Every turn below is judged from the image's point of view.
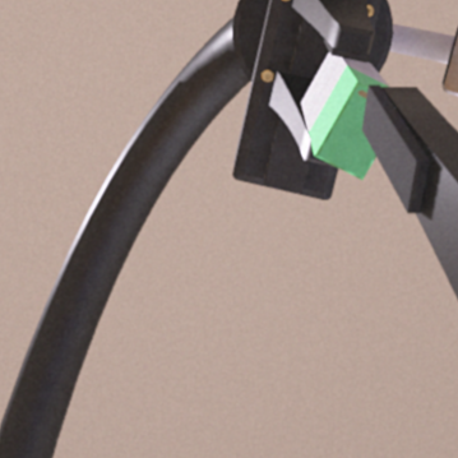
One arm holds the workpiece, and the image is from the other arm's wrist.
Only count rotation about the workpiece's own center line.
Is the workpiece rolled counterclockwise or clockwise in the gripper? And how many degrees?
Clockwise, 15 degrees
